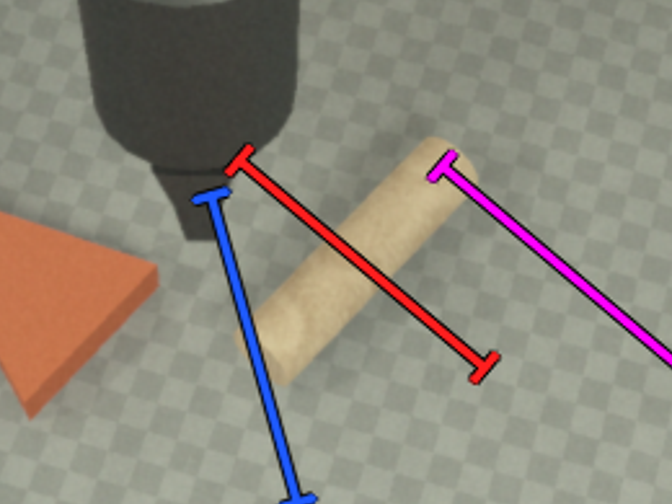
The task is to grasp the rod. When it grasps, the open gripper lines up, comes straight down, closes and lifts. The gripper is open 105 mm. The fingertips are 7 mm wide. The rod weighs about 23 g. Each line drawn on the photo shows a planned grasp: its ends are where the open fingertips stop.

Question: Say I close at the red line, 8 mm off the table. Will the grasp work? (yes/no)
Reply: yes
